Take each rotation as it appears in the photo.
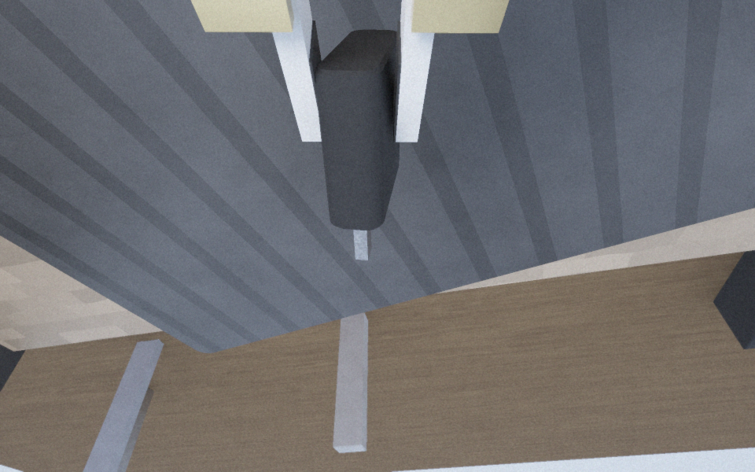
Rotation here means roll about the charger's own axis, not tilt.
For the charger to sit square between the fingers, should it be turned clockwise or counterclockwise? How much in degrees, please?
counterclockwise, 9°
